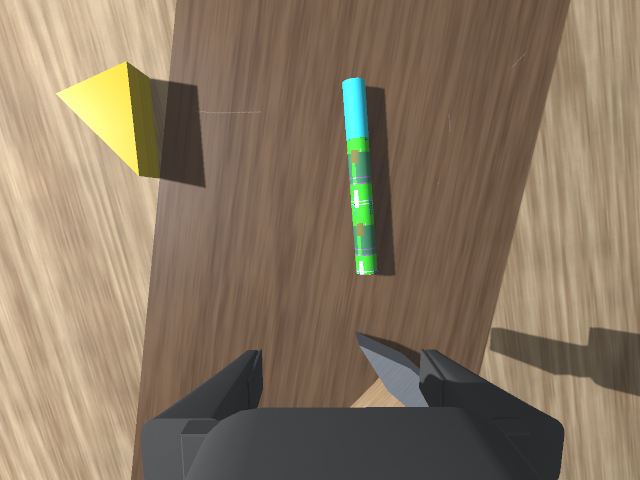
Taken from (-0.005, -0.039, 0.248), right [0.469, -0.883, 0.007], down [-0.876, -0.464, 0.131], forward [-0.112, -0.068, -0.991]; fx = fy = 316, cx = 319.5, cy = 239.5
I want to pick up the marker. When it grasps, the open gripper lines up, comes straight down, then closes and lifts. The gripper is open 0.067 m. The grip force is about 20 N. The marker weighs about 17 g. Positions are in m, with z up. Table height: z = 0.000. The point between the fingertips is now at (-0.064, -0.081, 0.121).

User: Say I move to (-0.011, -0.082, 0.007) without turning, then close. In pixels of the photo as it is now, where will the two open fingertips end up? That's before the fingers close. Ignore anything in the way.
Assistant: (320, 231) and (407, 231)

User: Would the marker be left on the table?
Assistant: No

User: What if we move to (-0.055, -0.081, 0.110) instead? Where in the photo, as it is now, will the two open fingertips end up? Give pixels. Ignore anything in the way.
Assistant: (275, 339) and (421, 339)

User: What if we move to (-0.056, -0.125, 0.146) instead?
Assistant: (370, 440) and (558, 439)
